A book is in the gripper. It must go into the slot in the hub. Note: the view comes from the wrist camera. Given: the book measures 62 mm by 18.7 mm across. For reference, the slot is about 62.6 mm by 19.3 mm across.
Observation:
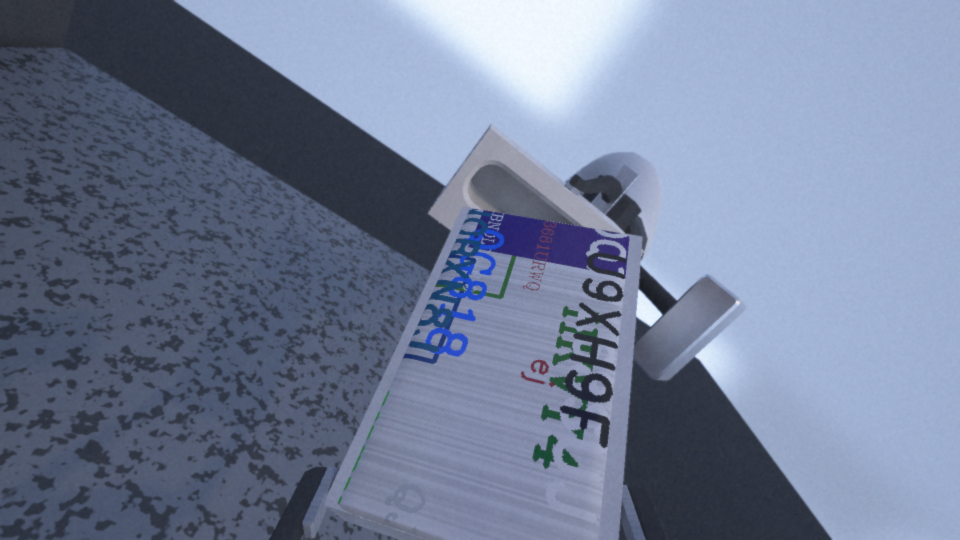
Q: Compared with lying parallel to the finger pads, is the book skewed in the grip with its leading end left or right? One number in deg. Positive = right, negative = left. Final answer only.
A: 13
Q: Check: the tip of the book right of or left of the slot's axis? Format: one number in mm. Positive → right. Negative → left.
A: 1.9
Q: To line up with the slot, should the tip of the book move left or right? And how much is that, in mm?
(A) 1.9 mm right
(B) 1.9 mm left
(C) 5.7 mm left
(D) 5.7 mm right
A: B
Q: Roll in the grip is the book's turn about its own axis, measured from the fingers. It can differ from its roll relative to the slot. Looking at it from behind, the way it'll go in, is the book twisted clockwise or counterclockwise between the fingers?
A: counterclockwise
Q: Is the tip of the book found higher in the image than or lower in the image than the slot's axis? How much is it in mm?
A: Higher, 2.9 mm
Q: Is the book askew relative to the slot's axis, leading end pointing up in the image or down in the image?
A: Up
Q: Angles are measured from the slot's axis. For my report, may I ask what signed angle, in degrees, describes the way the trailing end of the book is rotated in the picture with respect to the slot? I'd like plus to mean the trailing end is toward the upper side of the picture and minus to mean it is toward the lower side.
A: -29°
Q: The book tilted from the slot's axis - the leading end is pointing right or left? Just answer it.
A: Right
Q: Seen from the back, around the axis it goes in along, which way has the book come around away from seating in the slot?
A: Counterclockwise
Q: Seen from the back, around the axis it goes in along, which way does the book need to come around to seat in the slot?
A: Clockwise
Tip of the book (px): (545, 237)
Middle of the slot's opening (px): (531, 220)
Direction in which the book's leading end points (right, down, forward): [0.28, -0.74, 0.61]
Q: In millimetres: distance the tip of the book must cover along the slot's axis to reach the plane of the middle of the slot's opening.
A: Unclear when looking along the axis: roughly 30 to 50 mm. A look from the side would settle it.
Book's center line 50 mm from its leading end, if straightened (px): (567, 294)
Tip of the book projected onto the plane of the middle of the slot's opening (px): (536, 213)
